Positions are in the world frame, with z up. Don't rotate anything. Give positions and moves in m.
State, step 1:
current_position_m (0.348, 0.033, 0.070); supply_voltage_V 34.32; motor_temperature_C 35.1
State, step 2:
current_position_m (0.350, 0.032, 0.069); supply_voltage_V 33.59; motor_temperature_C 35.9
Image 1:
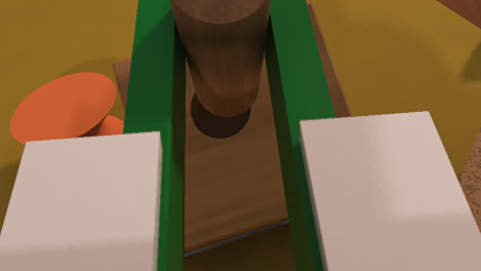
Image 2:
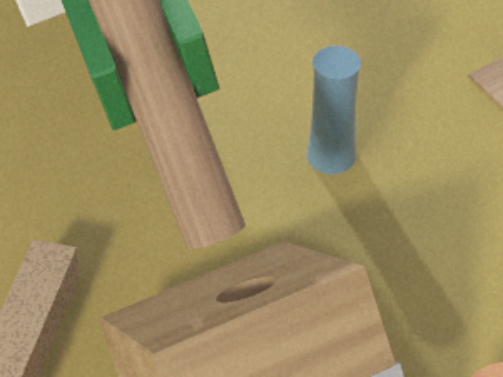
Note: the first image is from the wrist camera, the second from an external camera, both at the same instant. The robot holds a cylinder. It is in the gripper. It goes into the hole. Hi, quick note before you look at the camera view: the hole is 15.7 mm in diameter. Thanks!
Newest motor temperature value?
35.9 C
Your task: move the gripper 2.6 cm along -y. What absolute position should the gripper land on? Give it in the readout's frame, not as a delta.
(0.350, 0.006, 0.069)
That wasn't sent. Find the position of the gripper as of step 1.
(0.348, 0.033, 0.070)
